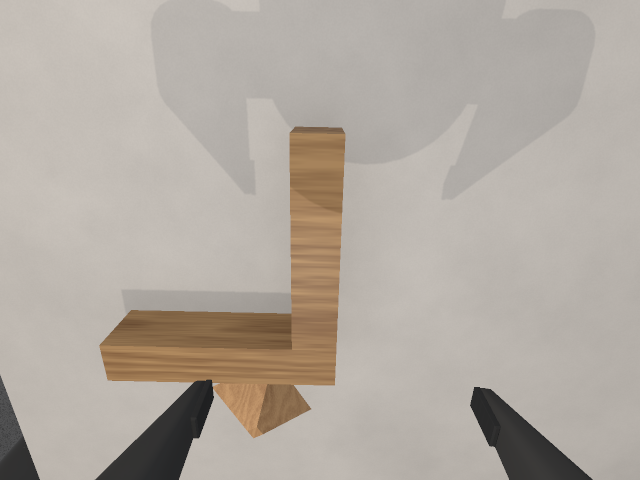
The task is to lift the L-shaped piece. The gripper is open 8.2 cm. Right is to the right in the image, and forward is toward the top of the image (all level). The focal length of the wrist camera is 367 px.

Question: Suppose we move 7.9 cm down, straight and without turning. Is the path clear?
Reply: Yes

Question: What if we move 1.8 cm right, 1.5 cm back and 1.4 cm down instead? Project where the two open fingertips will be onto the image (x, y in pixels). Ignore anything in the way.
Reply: (276, 390) and (499, 396)

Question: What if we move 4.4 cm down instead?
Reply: (242, 312) and (433, 317)

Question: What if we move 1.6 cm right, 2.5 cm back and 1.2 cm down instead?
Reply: (272, 417) and (491, 423)

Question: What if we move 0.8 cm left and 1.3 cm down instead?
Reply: (201, 360) and (435, 367)

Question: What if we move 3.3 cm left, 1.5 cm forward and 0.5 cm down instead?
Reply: (109, 340) and (369, 347)

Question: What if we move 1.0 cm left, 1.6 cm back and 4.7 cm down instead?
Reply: (224, 339) and (406, 344)

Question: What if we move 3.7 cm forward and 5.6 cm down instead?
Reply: (241, 221) and (435, 226)
